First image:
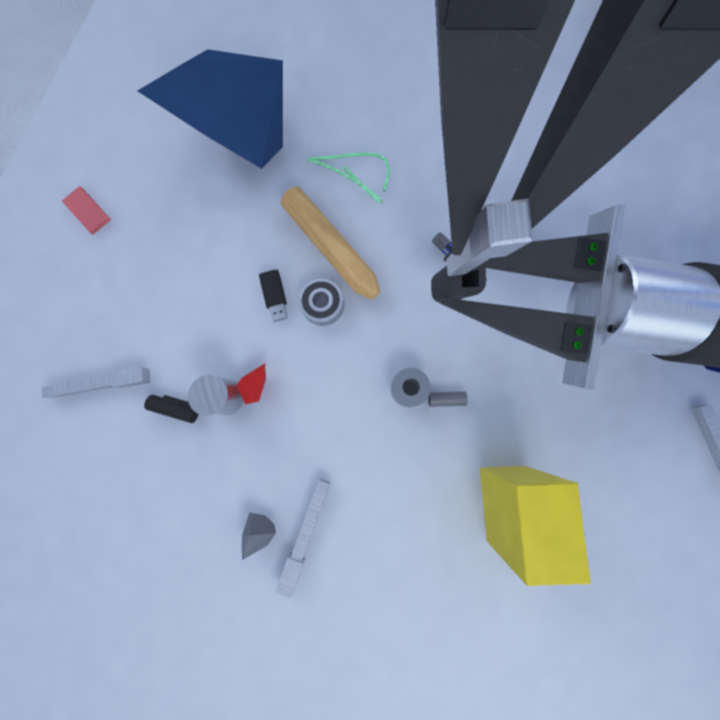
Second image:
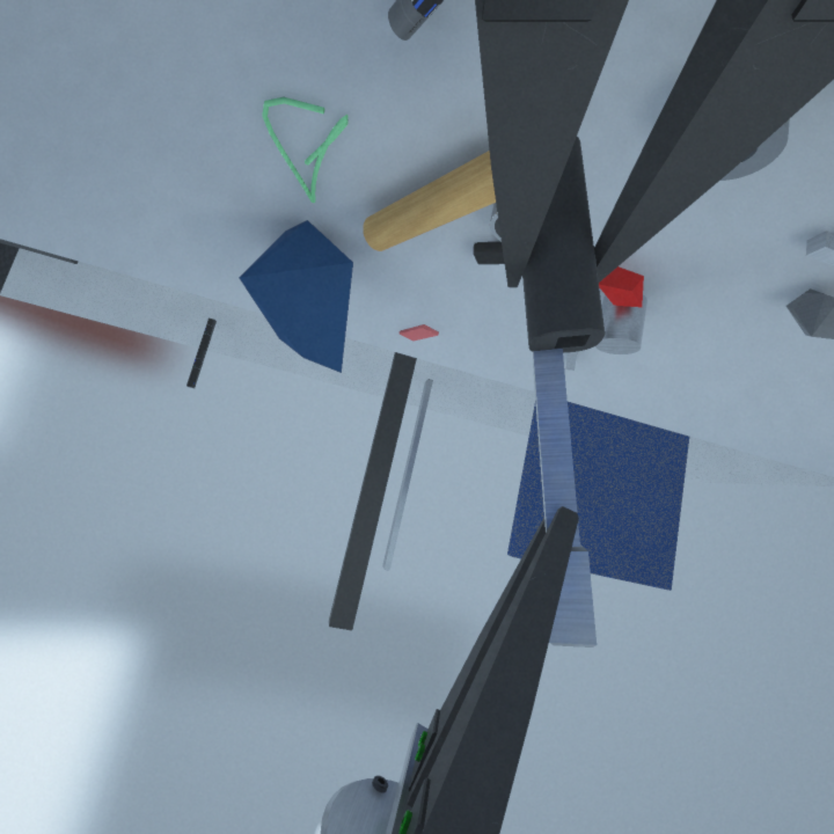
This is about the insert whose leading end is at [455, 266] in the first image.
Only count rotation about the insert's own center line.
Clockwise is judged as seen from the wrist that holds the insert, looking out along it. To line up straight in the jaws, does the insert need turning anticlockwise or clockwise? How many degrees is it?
clockwise, 7°
